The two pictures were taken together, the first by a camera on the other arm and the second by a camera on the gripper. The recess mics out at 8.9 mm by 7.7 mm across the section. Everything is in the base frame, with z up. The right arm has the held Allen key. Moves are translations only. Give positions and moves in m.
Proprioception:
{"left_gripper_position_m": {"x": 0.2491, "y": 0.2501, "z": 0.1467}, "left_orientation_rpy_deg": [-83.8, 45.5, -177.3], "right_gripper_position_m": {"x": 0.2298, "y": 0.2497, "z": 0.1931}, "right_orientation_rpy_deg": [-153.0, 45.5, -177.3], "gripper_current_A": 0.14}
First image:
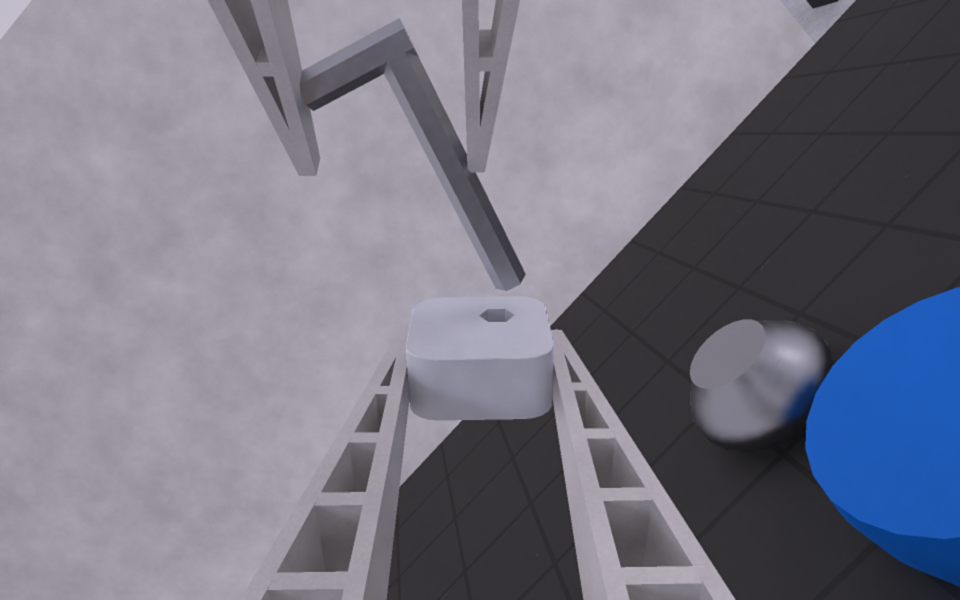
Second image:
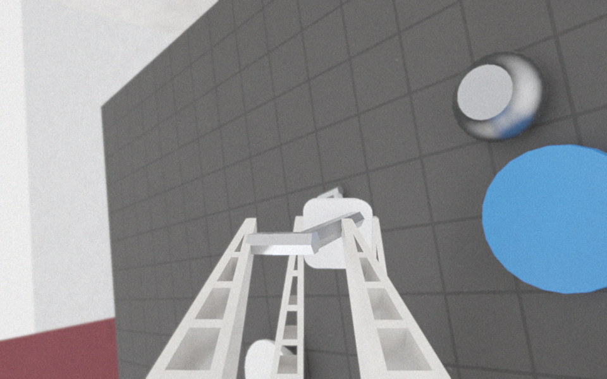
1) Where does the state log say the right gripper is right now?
{"x": 0.2298, "y": 0.2497, "z": 0.1931}

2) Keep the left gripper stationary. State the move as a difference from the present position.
{"x": 0.0000, "y": 0.0000, "z": 0.0000}
